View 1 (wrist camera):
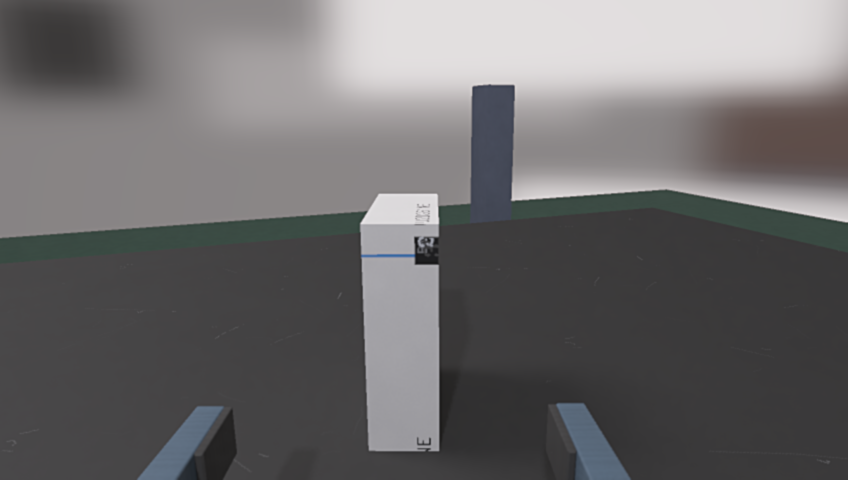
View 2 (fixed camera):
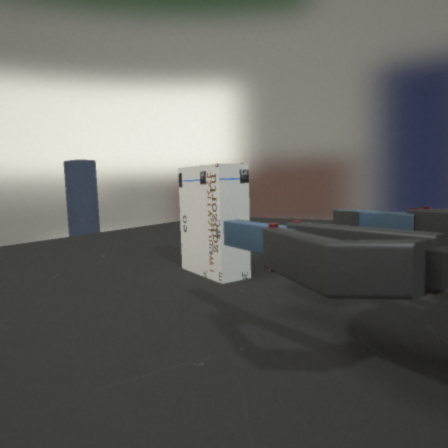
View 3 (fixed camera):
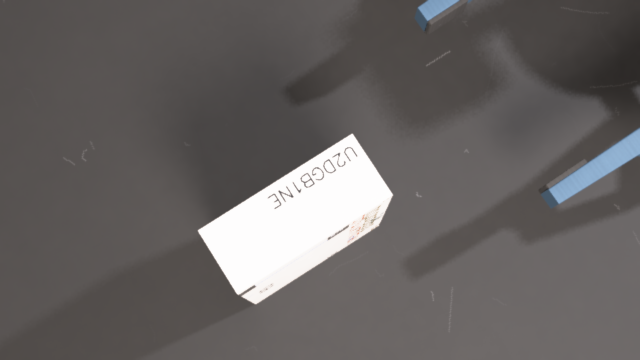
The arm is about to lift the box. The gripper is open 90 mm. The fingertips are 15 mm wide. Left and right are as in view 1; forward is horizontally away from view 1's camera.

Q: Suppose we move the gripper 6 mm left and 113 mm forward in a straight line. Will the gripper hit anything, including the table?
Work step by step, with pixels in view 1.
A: Path of the gripper's tip: (391, 428) to (392, 296)
Height above the table: 53 mm to 53 mm
Nothing is in the way.
Answer: No.
